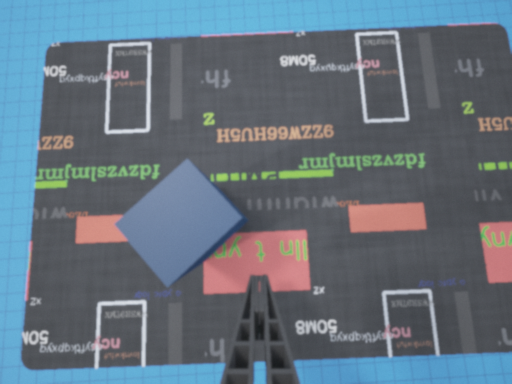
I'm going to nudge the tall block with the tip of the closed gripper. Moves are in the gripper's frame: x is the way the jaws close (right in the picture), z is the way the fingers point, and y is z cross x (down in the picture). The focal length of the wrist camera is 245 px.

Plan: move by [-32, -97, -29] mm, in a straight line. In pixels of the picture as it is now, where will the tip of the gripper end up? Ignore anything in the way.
[151, 89]

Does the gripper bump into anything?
Yes
